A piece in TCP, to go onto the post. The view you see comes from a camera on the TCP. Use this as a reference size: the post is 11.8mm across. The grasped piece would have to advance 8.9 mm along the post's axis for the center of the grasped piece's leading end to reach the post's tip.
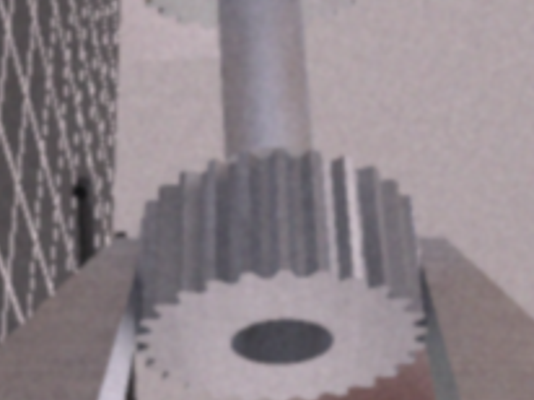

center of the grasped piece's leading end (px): (277, 225)
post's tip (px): (270, 161)
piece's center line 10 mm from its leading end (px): (280, 299)
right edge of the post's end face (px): (315, 158)
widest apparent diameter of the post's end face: 90 px
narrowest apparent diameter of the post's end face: 28 px
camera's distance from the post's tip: 16.1 cm
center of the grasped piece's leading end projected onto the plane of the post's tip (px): (272, 157)
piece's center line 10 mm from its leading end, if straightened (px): (283, 306)

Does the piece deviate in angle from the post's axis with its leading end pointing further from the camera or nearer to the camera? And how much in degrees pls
15.5° further

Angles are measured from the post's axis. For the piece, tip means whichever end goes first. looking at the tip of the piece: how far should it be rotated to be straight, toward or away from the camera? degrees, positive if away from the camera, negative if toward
-15.5°

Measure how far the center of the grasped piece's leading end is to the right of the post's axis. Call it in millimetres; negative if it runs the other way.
0.4

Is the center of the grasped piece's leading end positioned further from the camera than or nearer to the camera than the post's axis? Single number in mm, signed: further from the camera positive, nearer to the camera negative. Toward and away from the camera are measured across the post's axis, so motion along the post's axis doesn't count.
-1.5
